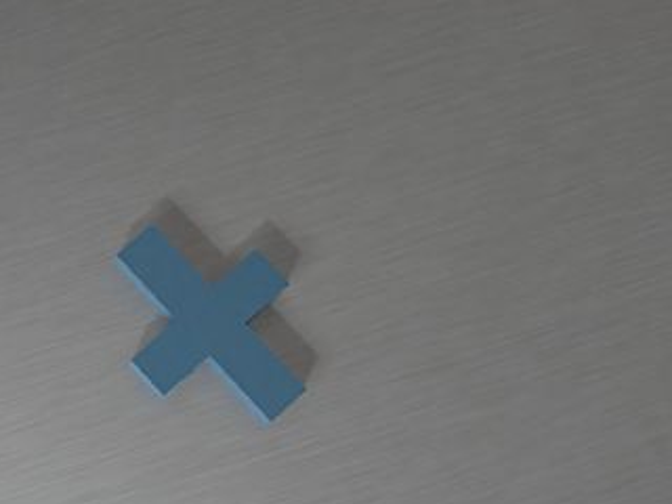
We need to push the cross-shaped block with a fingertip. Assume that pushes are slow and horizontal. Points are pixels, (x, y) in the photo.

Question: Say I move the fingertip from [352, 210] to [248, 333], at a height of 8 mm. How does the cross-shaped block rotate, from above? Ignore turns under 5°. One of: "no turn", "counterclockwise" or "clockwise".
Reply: clockwise
